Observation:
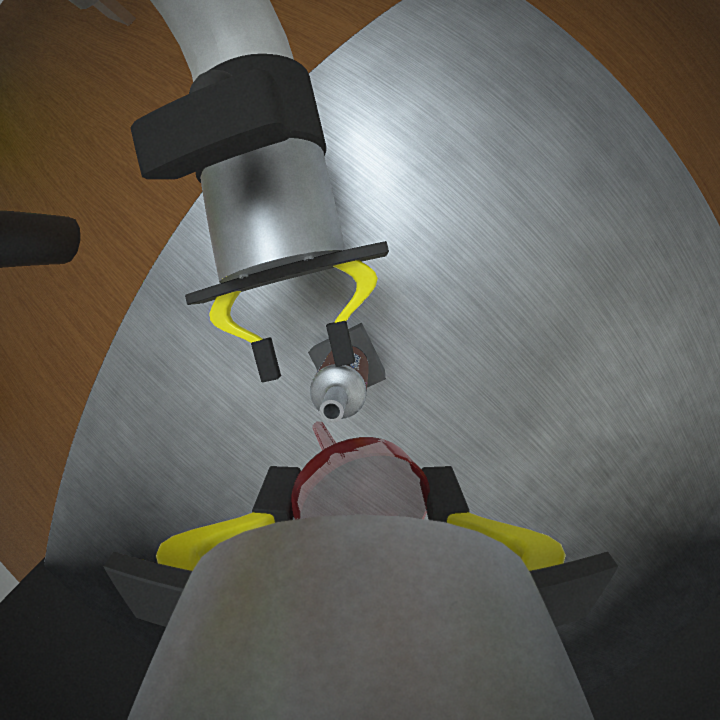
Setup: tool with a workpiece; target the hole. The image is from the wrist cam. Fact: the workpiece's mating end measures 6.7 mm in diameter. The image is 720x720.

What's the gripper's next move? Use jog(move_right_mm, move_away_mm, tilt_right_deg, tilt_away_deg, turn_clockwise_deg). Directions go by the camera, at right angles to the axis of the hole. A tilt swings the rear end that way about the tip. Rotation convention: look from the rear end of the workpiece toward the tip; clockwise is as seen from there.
jog(3.2, -0.4, -20, 7, 0)
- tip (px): (318, 426)
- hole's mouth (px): (331, 411)
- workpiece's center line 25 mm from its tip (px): (332, 453)
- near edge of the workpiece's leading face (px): (320, 421)
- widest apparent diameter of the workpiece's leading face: 12 px
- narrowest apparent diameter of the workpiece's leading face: 11 px
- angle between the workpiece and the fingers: 19°
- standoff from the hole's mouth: 20.7 mm
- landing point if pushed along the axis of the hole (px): (325, 409)
